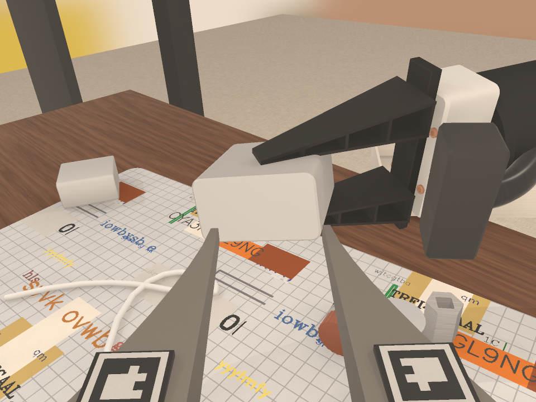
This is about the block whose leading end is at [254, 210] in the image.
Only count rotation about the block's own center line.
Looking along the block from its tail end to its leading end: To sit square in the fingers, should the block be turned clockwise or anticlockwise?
Anticlockwise

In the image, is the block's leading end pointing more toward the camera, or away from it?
Toward

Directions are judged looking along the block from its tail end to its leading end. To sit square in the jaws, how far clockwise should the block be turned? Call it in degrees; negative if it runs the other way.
-10
